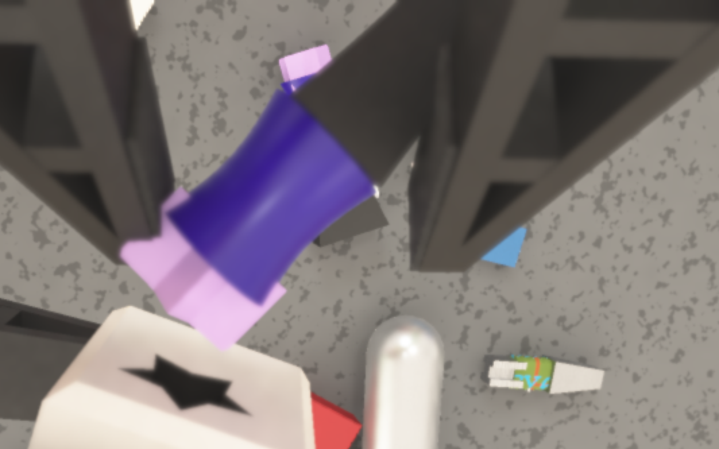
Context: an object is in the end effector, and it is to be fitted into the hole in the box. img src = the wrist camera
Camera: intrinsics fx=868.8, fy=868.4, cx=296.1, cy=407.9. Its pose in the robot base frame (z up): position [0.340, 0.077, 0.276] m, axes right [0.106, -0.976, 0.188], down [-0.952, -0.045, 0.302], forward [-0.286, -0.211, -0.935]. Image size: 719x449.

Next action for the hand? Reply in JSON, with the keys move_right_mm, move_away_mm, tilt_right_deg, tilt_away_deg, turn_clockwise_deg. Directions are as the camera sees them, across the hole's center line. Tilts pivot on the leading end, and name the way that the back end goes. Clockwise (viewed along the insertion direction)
{"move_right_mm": 4.7, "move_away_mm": 5.2, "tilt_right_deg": -24, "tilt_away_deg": -4, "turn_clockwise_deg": 0}

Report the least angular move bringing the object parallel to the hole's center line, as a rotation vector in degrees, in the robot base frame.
[-2, 0, 24]

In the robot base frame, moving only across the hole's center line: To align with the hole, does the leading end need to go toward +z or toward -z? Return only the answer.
-z

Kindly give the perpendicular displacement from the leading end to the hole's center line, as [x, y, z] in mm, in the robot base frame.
[-0.9, -5.3, -4.5]

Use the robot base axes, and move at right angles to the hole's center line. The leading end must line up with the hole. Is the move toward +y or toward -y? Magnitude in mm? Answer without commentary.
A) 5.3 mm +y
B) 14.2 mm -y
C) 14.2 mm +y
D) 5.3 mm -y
D

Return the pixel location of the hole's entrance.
(188,385)

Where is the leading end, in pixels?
(173,300)

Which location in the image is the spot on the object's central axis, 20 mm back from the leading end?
(305,164)

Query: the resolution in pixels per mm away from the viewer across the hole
2.8

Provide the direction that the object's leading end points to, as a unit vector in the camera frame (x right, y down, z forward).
[-0.71, 0.69, 0.16]

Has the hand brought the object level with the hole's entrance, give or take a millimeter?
no

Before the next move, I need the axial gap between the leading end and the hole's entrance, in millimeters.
10.4

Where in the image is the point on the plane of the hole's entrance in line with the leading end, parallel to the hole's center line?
(144,386)

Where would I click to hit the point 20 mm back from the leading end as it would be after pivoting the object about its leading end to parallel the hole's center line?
(236,118)

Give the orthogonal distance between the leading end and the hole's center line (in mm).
7.1
